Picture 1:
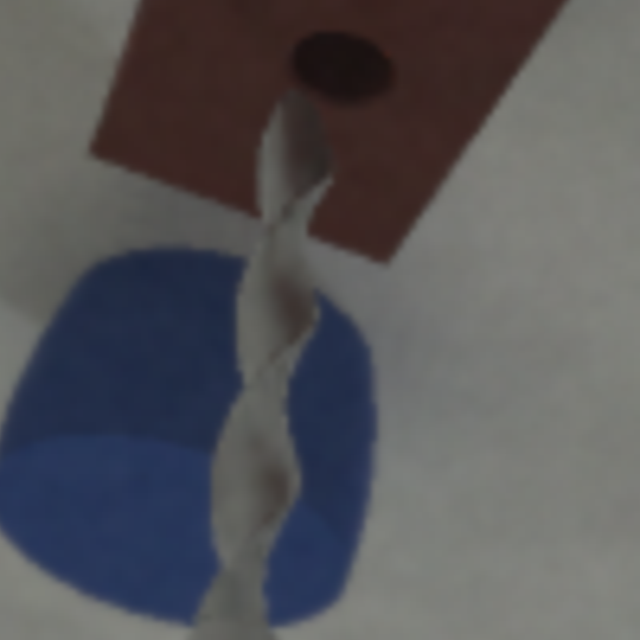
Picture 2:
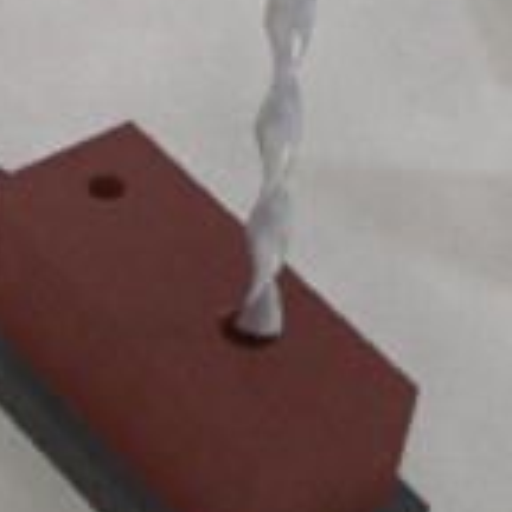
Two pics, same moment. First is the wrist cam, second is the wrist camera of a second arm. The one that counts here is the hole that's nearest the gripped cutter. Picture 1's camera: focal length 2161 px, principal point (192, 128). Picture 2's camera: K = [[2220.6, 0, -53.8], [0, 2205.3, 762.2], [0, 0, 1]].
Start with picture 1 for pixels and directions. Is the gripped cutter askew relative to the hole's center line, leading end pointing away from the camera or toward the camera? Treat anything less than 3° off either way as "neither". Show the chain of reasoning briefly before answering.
Leading end at (303, 116)
30 mm back along its center line: (258, 463)
If it were straight, that would be at (205, 490)
The difference has a component of 33.7 px toward the camera
At about 8.25 px/mm, that's 33.7 / 8.25 = 4.1 mm
Its back end leans asin(4.1 / 30) = 8° that way, so its leading end points away from the camera
So: Away
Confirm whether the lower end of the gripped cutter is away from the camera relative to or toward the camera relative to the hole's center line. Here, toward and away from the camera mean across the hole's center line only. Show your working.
Picture 1: leading end at (303, 116), hole at (340, 70)
Picture 2: leading end at (258, 327), hole at (249, 325)
Let g be the gap along the axis, d the offset away from picture 1's camera, and s the offset to the right in picture 1
s ≈ -1.7 mm
In picture 1 it looks 3.7 mm out along the axis: 0.76 g + 0.65 d = 3.7
In picture 2 it looks -0.1 mm out along the axis: 0.73 g - 0.4 d + 0.56 s = -0.1
Solving: g = 2.6 mm, d = 2.6 mm
So: Away
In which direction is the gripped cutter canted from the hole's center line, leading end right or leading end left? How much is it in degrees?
Left, 5°
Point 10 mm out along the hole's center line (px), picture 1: (312, 183)
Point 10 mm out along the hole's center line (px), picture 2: (259, 264)
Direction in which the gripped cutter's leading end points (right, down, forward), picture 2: [0.02, 0.69, 0.72]
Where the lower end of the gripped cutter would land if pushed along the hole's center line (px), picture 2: (256, 343)
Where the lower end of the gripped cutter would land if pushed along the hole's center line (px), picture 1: (311, 88)
